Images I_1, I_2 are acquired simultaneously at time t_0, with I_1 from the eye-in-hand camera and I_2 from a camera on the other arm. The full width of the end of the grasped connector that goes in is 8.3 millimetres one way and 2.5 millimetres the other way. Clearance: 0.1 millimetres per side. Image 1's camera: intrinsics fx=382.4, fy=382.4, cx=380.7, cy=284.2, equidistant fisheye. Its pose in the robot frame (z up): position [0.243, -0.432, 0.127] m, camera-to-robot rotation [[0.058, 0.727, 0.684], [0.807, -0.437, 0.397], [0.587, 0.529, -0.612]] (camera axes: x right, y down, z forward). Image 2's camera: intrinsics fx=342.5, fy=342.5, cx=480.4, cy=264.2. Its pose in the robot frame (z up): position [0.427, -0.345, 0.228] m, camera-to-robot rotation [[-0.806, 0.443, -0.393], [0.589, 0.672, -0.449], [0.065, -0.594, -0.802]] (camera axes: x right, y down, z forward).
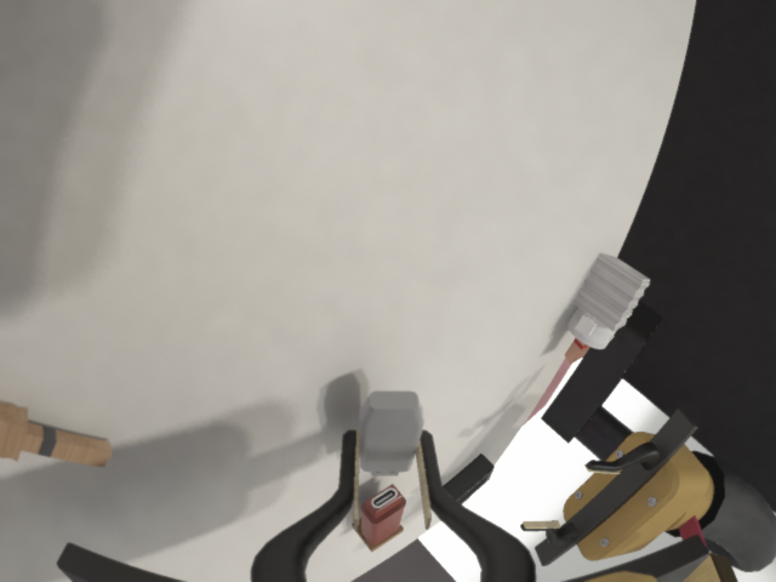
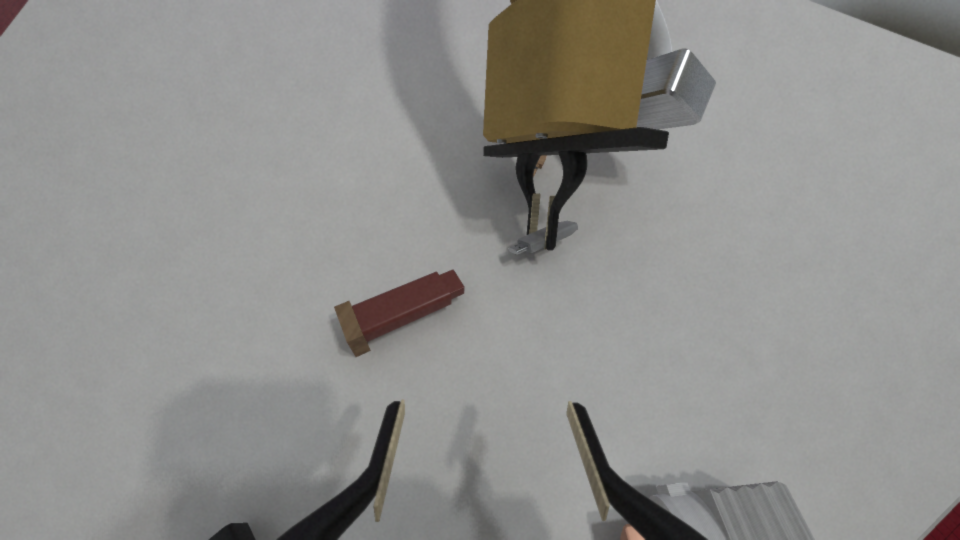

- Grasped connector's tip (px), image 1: (384, 472)
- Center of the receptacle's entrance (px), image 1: (384, 498)
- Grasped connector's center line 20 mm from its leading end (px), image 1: (388, 441)
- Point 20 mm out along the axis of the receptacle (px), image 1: (387, 477)
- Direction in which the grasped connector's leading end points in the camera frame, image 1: [-0.04, 0.76, 0.65]
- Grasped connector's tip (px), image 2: (512, 251)
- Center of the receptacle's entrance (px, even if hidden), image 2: (459, 281)
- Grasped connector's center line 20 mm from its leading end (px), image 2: (544, 237)
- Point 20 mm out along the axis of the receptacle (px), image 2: (495, 265)
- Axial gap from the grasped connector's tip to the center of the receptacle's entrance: 31.3 mm
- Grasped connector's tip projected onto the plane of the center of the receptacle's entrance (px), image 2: (456, 274)
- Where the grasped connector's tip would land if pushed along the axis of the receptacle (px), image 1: (380, 505)
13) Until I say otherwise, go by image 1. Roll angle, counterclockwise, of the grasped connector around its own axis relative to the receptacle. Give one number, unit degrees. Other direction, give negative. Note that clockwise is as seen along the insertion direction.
-35
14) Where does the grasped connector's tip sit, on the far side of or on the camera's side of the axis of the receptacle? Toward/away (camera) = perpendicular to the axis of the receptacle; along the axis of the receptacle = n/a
Camera's side
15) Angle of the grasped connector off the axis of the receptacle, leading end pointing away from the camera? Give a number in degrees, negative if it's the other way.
1
